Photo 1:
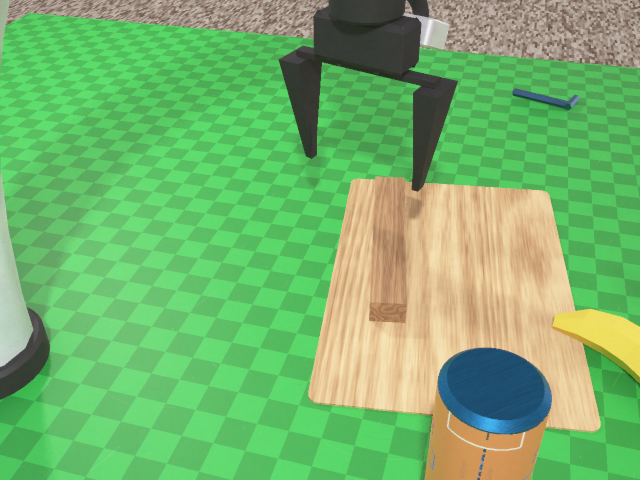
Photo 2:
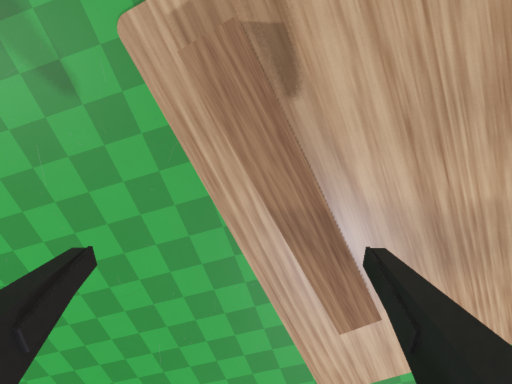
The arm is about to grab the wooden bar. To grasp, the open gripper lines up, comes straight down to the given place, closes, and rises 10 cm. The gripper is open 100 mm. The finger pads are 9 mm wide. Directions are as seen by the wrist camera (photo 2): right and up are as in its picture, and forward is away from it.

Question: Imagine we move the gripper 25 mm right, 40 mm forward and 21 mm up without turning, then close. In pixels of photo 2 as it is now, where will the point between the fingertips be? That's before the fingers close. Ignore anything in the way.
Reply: [286, 197]

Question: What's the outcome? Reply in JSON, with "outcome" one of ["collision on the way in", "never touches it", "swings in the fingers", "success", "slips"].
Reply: {"outcome": "never touches it"}
